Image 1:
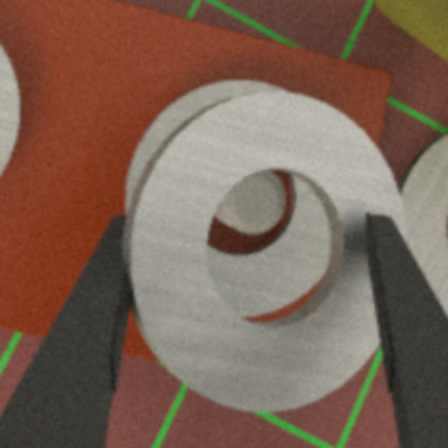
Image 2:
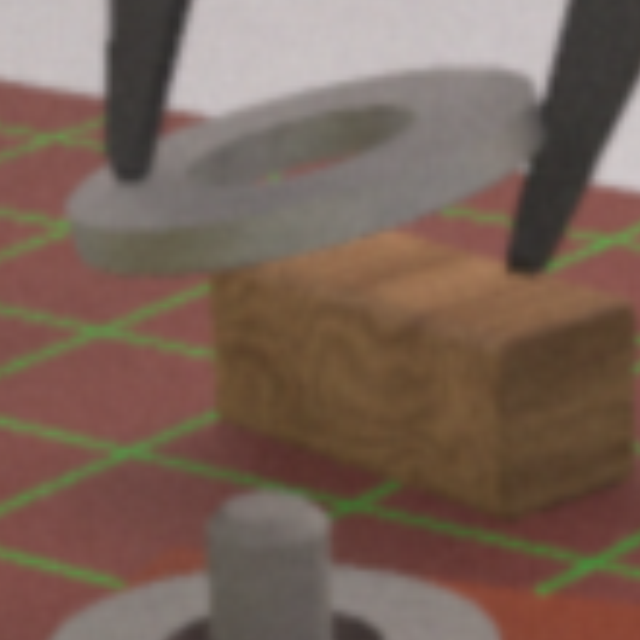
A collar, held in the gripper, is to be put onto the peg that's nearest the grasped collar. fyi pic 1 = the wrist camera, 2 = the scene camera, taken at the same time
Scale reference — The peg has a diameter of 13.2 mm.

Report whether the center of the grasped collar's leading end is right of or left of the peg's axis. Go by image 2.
right

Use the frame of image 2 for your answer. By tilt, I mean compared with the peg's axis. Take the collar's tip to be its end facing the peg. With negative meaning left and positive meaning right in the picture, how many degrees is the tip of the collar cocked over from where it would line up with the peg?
12°

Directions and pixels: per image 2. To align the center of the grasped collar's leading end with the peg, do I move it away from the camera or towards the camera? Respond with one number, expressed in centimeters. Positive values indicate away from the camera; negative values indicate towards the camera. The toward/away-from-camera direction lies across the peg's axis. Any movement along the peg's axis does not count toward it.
-0.4

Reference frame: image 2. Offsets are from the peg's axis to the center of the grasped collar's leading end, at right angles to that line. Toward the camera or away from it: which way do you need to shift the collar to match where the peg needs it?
Toward

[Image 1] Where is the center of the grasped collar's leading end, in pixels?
[265, 243]

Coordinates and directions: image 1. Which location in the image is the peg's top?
[255, 200]

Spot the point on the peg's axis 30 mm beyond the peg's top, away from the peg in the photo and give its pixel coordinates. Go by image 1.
[291, 211]

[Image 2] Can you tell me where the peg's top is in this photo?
[266, 506]

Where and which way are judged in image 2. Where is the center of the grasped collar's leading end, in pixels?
[310, 192]

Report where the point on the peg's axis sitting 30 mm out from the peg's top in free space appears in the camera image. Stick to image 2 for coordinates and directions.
[254, 223]

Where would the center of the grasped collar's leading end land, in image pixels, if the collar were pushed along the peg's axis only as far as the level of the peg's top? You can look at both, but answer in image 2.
[321, 492]

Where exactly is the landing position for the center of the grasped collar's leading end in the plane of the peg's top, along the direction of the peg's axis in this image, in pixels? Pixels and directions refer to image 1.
[231, 226]

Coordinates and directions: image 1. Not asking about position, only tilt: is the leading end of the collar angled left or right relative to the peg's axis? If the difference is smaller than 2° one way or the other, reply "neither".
left

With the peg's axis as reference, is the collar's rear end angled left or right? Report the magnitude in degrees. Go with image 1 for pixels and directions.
12° right
